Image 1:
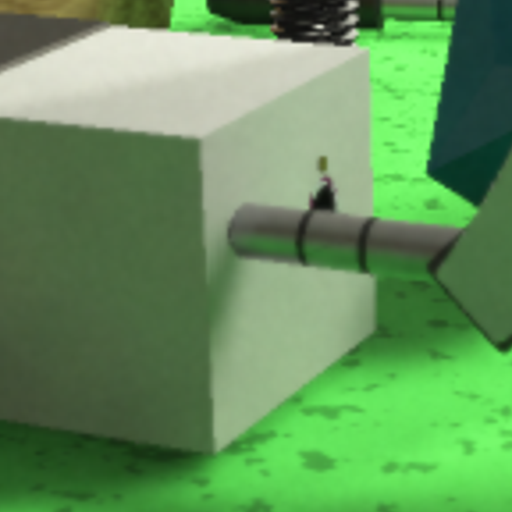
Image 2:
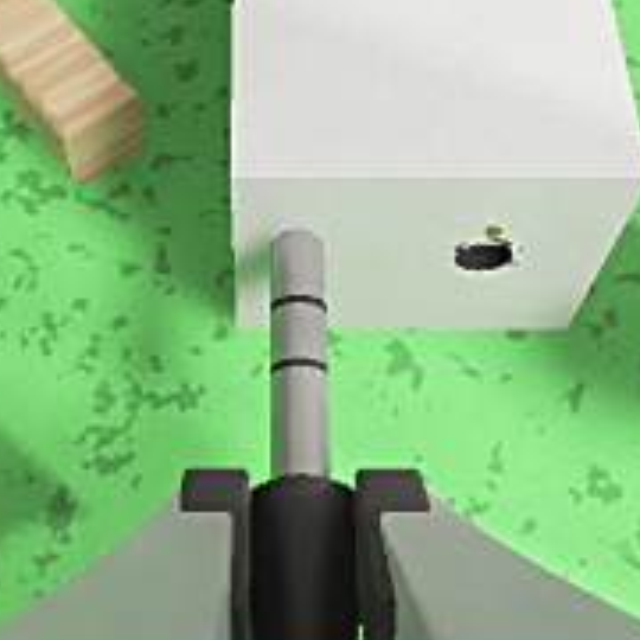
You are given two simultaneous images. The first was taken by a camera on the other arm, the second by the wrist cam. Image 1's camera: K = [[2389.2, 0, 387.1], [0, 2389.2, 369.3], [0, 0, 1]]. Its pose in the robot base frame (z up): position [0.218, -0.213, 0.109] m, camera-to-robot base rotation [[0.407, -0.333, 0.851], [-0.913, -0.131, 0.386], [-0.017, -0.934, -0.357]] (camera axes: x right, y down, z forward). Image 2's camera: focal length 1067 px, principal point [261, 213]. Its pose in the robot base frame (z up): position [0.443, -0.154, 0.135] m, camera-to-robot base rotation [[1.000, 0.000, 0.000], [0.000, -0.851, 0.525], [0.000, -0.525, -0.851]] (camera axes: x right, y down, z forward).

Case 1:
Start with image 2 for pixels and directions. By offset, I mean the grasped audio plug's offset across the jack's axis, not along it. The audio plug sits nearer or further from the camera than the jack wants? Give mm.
Nearer, 7.8 mm.
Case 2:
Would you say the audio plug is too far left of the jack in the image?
Yes
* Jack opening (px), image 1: [322, 213]
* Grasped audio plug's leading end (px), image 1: [237, 229]
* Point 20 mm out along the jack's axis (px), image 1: [474, 231]
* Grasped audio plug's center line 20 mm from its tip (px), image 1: [397, 248]
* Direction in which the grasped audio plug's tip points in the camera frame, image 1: [-0.91, -0.13, 0.39]
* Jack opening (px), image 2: [483, 257]
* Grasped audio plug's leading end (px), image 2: [296, 238]
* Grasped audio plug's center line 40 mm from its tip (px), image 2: [303, 594]
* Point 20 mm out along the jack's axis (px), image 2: [503, 414]
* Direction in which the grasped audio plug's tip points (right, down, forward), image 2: [0.00, -0.85, 0.53]
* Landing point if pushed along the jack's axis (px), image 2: [296, 237]
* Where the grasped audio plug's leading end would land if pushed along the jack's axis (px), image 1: [236, 229]
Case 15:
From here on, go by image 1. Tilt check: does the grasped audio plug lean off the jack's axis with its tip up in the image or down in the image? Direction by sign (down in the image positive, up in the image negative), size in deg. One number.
0
